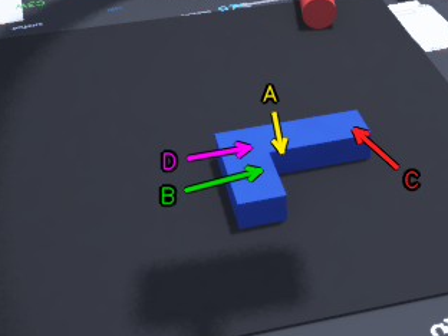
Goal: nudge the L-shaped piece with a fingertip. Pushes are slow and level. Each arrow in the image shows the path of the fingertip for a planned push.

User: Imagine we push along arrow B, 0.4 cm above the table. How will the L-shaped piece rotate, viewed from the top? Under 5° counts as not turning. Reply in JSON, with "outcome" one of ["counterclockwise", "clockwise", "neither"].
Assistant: {"outcome": "neither"}
